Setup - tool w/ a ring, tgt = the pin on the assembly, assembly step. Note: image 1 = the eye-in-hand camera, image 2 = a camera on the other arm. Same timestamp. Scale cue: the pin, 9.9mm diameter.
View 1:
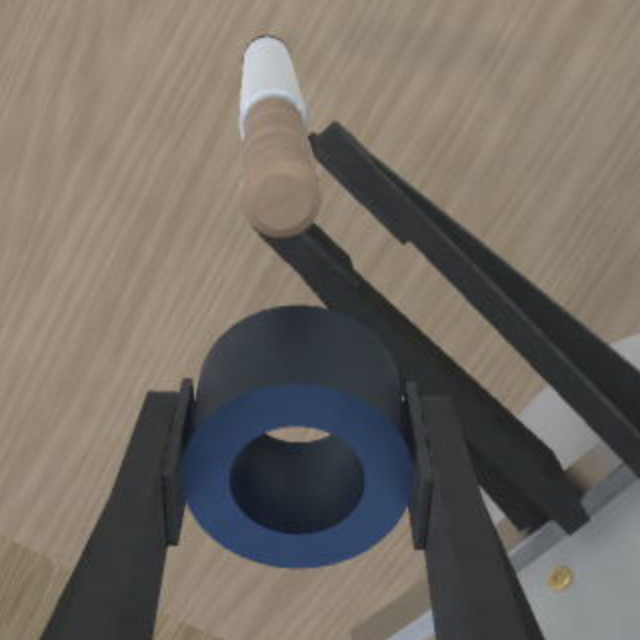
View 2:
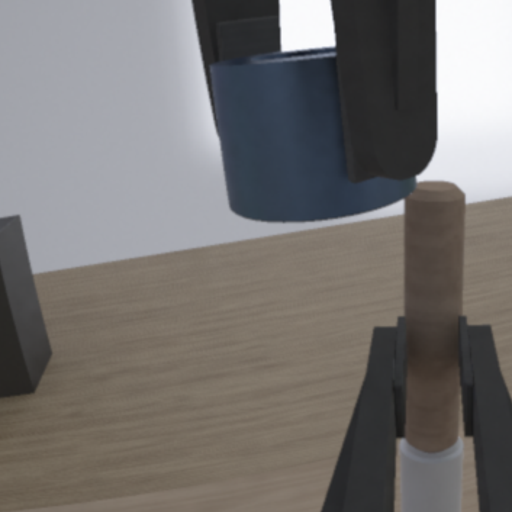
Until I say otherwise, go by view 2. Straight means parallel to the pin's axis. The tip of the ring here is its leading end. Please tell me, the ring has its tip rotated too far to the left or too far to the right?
Too far to the right.
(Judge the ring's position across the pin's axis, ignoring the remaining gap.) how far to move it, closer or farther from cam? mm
farther, 17.8 mm
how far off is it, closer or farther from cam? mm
closer, 17.8 mm
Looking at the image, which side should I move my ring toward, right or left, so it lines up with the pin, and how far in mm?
Right, 16.3 mm
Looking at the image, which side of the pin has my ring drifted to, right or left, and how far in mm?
Left, 16.3 mm
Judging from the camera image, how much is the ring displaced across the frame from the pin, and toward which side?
16.3 mm toward the left
